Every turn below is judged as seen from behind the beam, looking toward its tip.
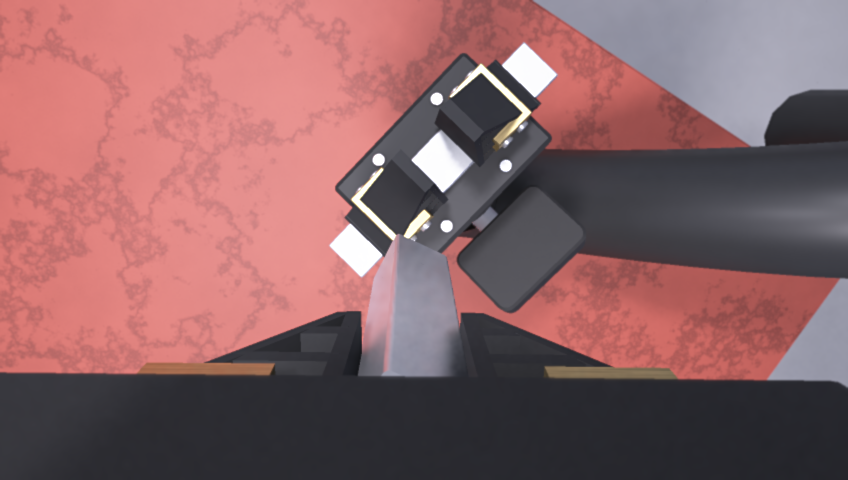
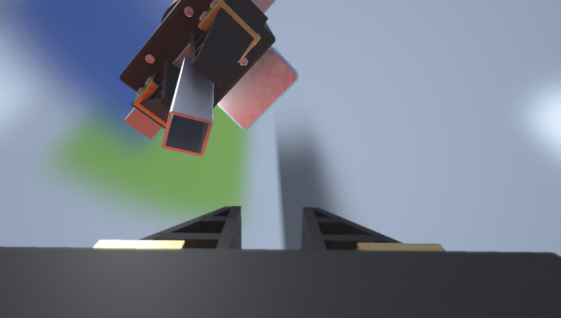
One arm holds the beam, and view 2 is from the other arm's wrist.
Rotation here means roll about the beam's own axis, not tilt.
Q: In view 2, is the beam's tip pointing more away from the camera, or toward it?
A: Toward
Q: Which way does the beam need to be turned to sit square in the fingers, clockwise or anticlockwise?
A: Anticlockwise
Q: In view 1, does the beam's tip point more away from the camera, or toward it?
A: Away
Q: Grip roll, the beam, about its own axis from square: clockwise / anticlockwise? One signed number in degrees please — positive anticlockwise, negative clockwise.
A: -25
